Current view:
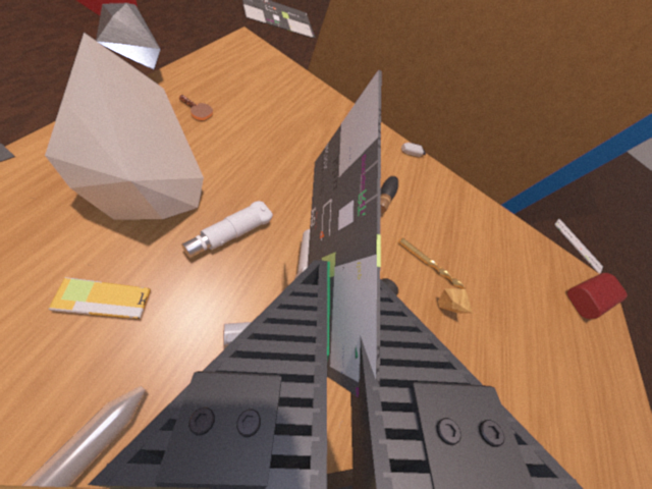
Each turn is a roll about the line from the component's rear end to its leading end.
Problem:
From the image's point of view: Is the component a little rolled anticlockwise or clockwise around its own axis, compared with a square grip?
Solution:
Clockwise
